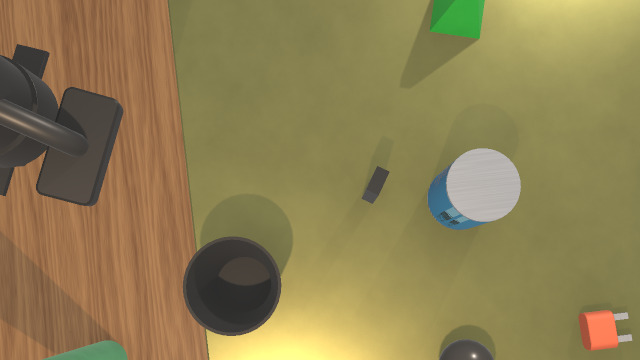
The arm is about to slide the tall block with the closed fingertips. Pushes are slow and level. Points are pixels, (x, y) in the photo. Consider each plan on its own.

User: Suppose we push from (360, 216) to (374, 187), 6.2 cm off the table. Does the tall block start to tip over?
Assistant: Yes

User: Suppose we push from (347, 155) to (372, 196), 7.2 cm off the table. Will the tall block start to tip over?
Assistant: Yes
